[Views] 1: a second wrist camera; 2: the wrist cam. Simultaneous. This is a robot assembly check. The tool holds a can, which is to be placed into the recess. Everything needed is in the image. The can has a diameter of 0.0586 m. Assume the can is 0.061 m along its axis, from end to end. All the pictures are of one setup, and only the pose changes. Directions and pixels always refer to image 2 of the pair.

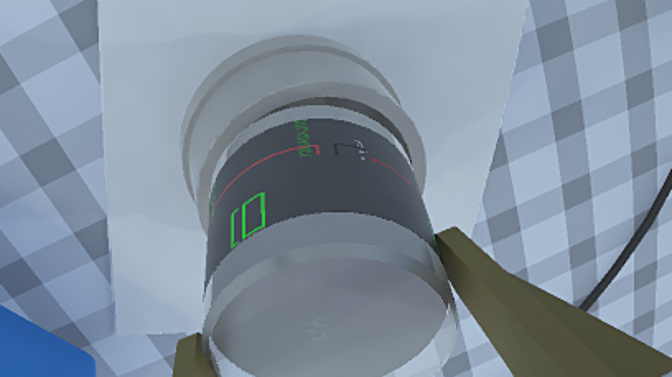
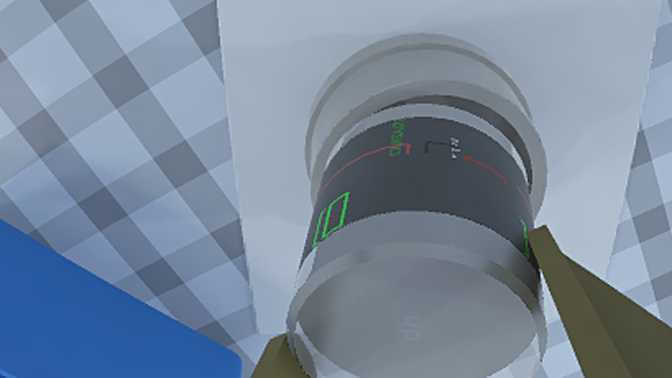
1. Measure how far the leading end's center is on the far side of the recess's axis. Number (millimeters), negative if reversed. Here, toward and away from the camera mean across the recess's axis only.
-3
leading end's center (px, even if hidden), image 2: [425, 190]
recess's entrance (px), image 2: [431, 190]
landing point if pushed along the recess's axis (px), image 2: [423, 182]

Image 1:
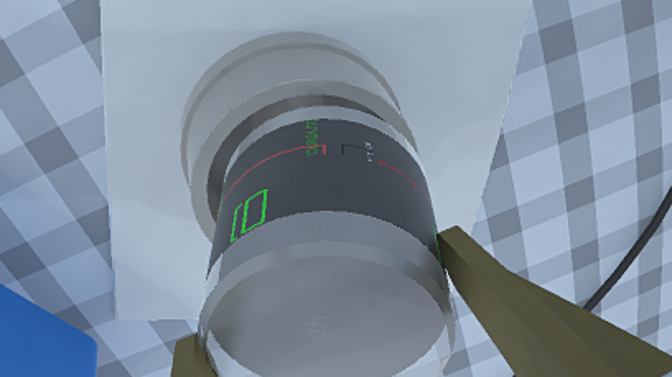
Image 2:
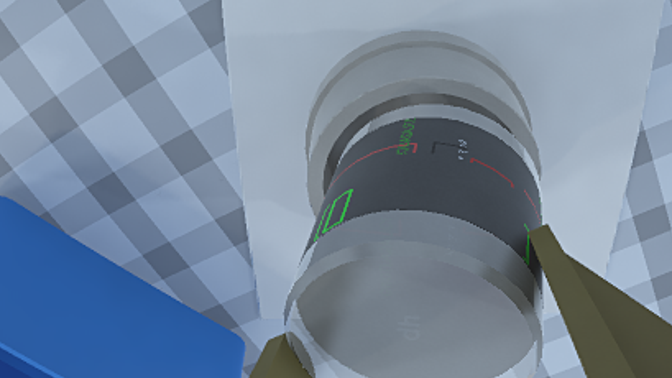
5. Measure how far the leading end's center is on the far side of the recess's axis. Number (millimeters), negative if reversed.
-4
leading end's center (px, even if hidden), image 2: [437, 191]
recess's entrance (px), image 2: [425, 185]
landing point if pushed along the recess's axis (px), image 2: [435, 174]

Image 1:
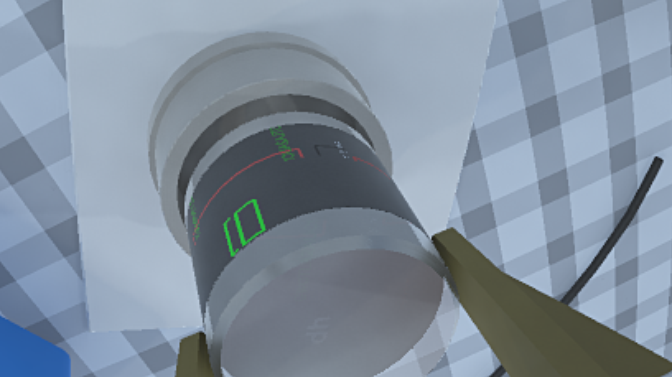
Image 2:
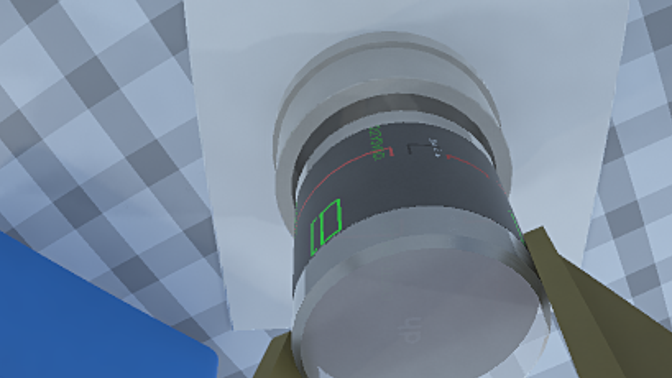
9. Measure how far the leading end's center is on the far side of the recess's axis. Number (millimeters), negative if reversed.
0
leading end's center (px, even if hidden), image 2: [397, 199]
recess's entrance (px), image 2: [395, 188]
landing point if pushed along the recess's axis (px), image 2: [395, 188]

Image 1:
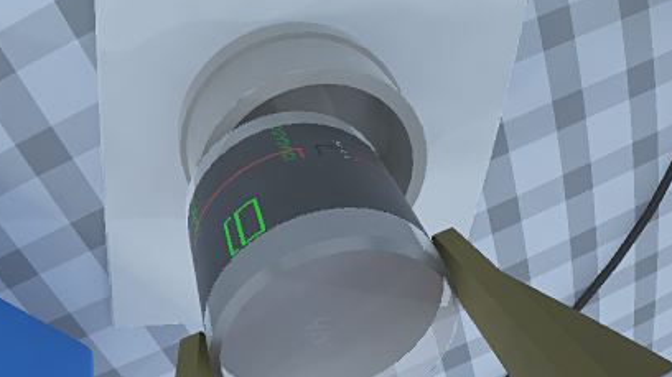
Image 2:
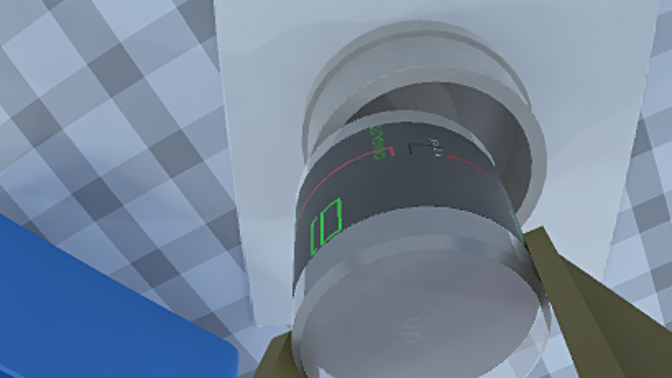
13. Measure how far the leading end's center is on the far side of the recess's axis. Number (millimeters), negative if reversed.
2
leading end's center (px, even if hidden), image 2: [398, 199]
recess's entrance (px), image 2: [429, 178]
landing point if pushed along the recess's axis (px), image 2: [397, 191]

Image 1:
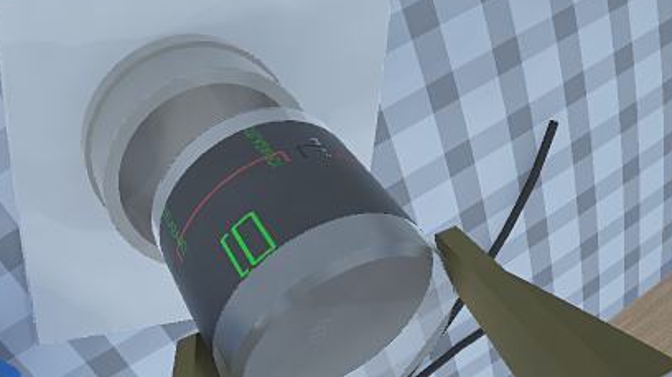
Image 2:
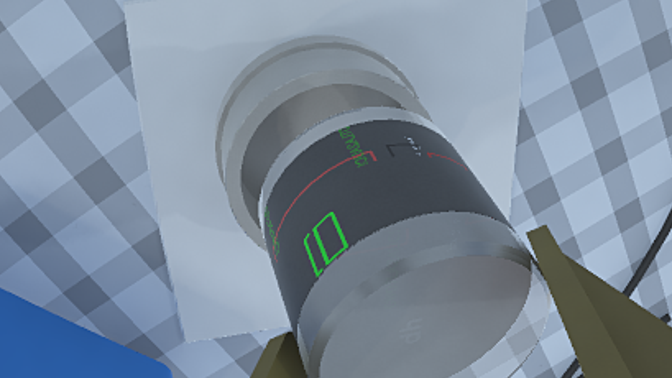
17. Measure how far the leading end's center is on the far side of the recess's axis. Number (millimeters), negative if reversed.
-6
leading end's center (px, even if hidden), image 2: [359, 194]
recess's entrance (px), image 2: [335, 174]
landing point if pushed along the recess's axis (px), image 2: [340, 155]
